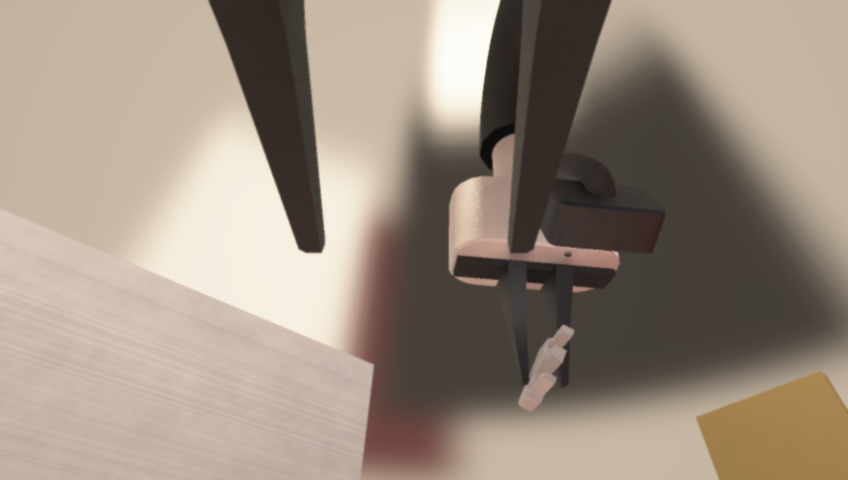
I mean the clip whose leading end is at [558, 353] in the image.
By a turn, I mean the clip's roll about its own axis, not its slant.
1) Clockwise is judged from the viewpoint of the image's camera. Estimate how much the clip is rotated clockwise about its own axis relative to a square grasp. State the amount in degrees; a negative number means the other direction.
25
